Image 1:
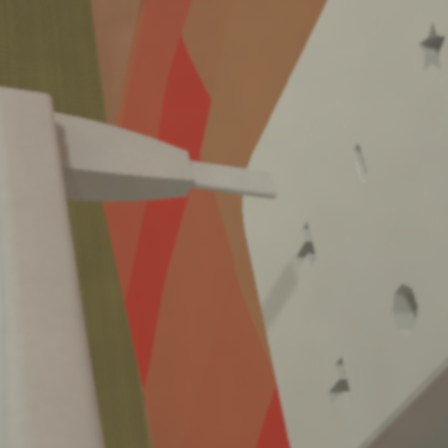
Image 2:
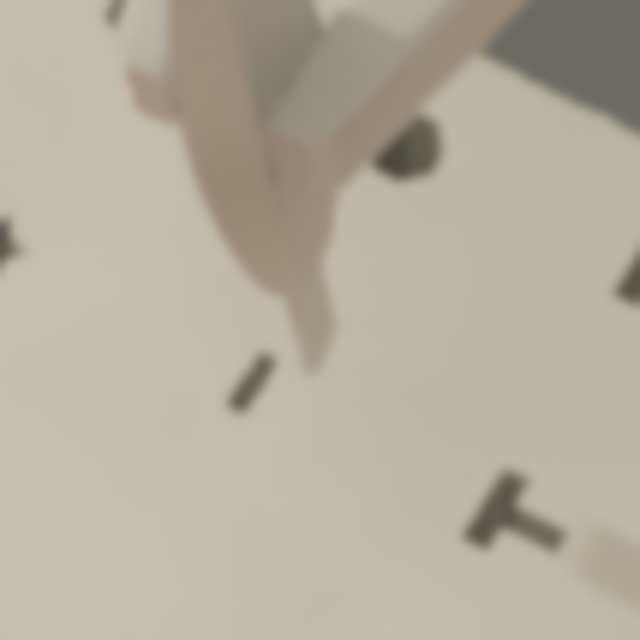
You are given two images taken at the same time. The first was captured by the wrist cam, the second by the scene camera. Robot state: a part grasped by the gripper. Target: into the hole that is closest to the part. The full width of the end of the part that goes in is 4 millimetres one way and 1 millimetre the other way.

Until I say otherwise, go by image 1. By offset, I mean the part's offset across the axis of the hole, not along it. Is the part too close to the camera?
No.
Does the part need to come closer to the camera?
Yes.
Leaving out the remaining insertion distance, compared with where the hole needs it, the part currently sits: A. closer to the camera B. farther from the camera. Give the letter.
B
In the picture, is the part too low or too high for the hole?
It's too low in the picture.
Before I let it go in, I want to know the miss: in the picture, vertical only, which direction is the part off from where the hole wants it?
Down
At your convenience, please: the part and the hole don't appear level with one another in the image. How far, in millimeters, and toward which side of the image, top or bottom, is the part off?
Toward the bottom, 3 mm
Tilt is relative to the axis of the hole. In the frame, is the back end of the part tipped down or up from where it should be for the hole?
up
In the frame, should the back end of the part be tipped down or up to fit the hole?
down
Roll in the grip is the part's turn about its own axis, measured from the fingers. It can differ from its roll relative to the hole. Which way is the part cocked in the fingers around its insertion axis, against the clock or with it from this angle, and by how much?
Against the clock, 10°
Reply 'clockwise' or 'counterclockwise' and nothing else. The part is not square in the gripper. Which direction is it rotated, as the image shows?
counterclockwise
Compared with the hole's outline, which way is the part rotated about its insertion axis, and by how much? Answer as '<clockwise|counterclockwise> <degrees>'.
counterclockwise 10
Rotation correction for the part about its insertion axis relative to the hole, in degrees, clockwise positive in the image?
+10
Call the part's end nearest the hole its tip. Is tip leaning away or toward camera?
away
